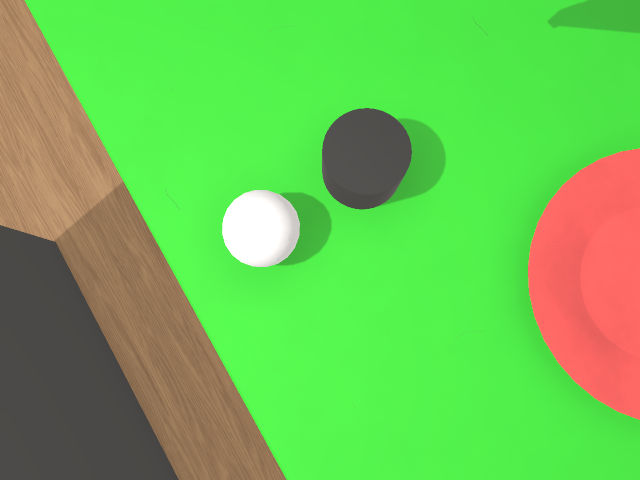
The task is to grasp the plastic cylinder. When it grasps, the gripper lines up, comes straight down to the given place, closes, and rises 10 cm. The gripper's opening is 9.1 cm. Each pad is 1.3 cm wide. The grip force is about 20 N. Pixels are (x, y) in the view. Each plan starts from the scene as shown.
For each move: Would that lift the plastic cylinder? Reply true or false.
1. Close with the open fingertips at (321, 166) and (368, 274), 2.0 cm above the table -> false
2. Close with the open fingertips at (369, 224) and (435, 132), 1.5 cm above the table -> false
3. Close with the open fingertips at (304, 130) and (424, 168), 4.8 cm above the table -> true
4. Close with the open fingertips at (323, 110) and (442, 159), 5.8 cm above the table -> false
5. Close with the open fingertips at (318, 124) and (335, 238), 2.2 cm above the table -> false
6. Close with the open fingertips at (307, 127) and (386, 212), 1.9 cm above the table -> true
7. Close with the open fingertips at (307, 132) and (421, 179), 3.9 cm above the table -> true
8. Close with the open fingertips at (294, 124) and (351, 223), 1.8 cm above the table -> false
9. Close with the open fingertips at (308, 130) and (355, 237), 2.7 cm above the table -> false
